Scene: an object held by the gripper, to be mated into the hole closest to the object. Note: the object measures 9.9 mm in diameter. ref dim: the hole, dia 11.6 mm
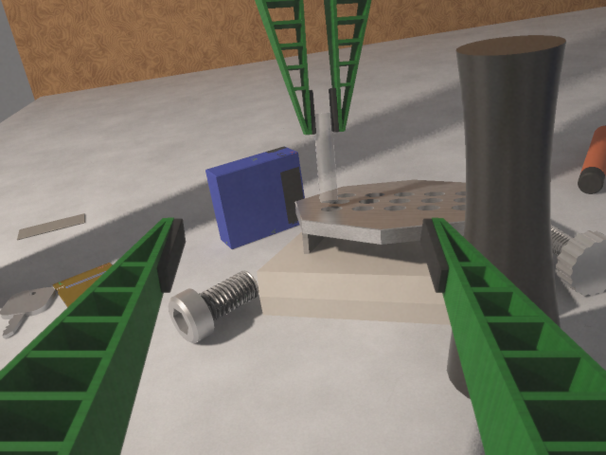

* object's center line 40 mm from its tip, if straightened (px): (323, 127)
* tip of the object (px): (329, 201)
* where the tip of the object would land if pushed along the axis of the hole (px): (329, 206)

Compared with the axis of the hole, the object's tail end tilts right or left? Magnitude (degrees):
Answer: 0 degrees
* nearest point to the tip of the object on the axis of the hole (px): (331, 203)

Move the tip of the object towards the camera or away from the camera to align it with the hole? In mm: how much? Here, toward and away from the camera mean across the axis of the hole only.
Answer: Hard to tell from this view: probably between 11.0 mm towards and 1.0 mm towards. I'd look again from closer, or from another side.
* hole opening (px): (331, 208)
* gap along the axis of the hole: 3.0 mm
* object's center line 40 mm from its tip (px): (323, 127)
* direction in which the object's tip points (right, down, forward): [0.09, 0.98, 0.20]
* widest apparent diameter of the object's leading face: 16 px
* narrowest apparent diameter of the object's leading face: 3 px
